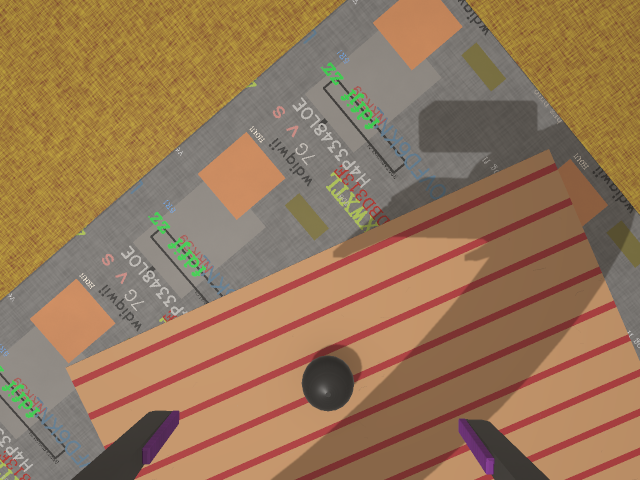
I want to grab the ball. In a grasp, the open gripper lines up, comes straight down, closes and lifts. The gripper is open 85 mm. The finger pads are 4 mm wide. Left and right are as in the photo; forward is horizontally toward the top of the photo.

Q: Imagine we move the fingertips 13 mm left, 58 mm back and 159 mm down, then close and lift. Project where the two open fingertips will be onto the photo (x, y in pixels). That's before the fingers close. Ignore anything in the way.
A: (246, 382) and (361, 385)

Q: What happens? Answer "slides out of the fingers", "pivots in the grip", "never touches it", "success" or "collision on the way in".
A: success

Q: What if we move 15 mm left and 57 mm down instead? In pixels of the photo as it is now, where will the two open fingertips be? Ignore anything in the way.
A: (194, 352) and (379, 357)

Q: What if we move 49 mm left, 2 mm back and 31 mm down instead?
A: (86, 381) and (303, 387)

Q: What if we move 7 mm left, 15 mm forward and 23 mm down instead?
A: (183, 344) and (416, 350)

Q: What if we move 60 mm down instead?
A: (229, 350) and (411, 355)

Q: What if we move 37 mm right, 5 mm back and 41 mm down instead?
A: (307, 377) and (512, 382)

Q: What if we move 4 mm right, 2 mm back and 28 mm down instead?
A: (217, 383) and (441, 389)

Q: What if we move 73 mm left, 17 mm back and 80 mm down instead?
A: (101, 369) and (262, 374)
